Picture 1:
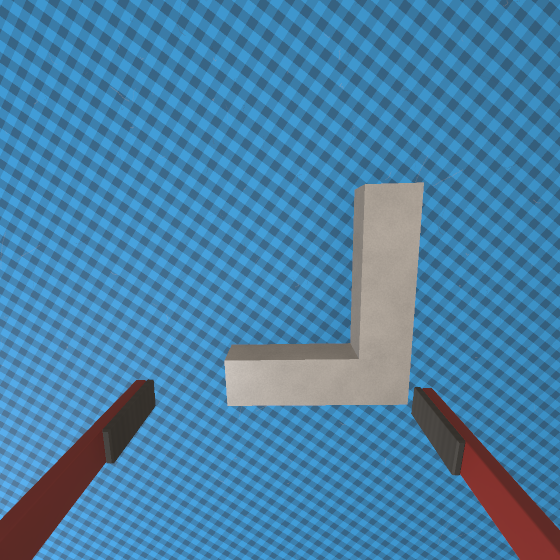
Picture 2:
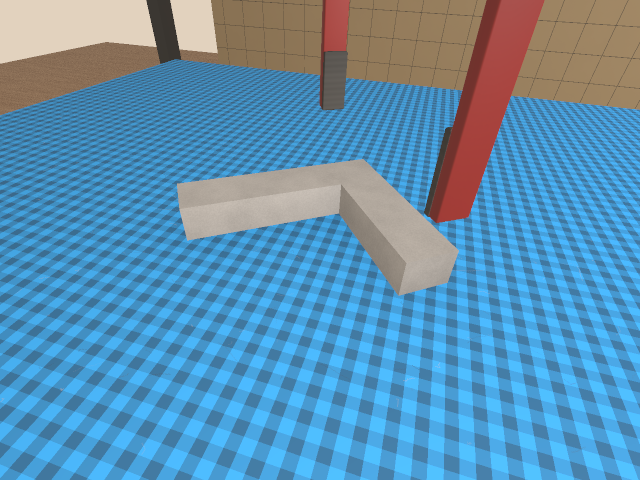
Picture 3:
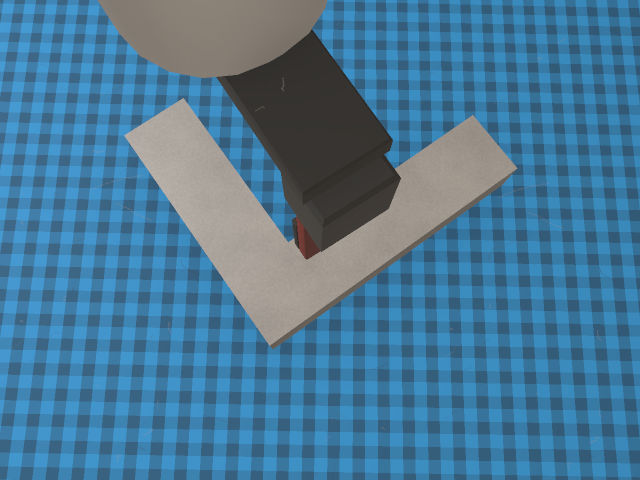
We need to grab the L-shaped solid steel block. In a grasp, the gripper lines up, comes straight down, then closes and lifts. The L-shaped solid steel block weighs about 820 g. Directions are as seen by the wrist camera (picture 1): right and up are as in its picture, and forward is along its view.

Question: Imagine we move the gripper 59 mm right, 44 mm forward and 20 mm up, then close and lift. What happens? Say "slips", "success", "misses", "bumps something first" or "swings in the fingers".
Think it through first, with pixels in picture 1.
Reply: Open fingertips: (296, 324) and (480, 329)
Their height above the table: 12 mm
Way in: clear.
The fingers overlap it by 9 mm from their tips.
Width at the pads: 27 mm
Once gripped, the pads press on it head-on.
Weight: about 820 g
Center of mass: (345, 327), 19 mm horizontally from the middle of where it's gripped
The pads can hold that.
Answer: success
